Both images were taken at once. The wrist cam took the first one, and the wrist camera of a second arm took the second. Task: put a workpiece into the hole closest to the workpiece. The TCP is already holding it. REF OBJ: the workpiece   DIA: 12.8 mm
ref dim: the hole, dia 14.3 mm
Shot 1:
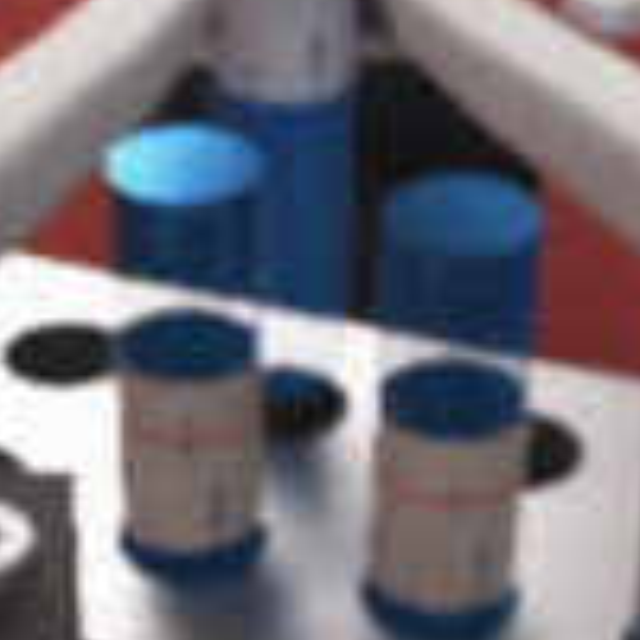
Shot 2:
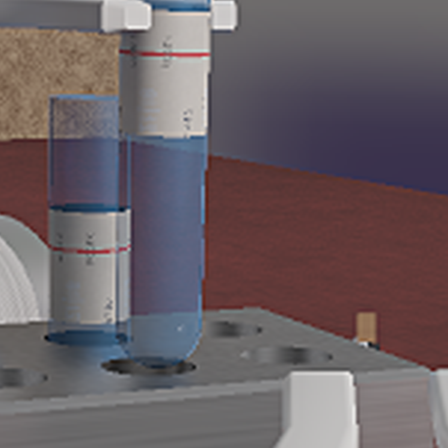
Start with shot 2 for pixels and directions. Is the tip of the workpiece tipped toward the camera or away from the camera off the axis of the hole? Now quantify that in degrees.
away, 1°
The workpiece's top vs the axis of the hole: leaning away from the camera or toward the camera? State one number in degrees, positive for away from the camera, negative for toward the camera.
-1
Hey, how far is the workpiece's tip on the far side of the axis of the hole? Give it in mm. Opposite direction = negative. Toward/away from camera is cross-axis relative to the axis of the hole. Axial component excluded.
-1
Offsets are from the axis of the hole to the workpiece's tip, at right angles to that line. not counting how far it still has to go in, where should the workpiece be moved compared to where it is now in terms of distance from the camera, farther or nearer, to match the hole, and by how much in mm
farther, 1 mm
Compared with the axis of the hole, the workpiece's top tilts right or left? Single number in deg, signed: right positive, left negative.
0
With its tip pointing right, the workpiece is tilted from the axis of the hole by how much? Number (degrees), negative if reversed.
0
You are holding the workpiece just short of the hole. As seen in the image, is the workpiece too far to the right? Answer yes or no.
Yes
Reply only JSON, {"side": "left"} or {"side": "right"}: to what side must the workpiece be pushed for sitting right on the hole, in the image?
{"side": "left"}
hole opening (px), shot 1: (281, 401)
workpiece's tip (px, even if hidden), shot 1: (280, 390)
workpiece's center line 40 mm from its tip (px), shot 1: (285, 26)
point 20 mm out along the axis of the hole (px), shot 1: (283, 228)
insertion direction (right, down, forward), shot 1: [0.01, 0.94, 0.35]
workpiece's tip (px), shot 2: (157, 366)
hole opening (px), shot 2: (148, 366)
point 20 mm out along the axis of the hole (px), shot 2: (150, 235)
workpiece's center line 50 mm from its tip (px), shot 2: (164, 30)
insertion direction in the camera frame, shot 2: [-0.03, 0.98, 0.20]
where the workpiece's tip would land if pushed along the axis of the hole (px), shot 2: (157, 367)
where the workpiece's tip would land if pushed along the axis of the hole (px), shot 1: (280, 391)
